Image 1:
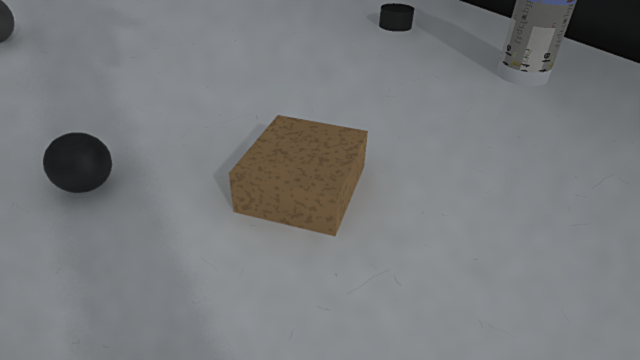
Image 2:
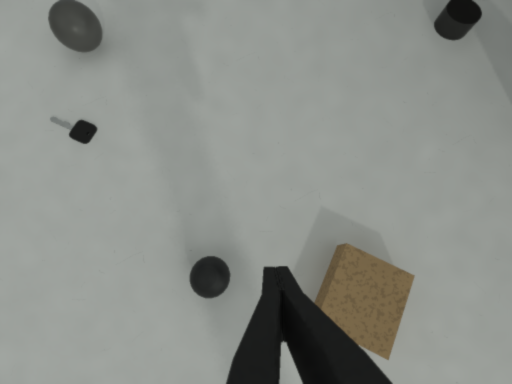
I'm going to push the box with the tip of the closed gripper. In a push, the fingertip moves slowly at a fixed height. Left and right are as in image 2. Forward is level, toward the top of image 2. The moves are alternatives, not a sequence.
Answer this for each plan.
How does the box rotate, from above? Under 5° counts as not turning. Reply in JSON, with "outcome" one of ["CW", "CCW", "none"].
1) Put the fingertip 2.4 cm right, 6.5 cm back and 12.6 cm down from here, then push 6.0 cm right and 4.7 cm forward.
{"outcome": "CW"}
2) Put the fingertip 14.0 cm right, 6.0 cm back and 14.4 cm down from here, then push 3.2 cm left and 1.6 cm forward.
{"outcome": "CW"}
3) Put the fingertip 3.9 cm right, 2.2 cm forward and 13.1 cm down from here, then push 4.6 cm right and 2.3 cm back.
{"outcome": "CW"}
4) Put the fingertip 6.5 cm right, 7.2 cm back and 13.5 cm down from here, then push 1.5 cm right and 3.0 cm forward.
{"outcome": "none"}
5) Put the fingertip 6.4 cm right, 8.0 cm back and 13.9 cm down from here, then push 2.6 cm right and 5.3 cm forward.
{"outcome": "none"}
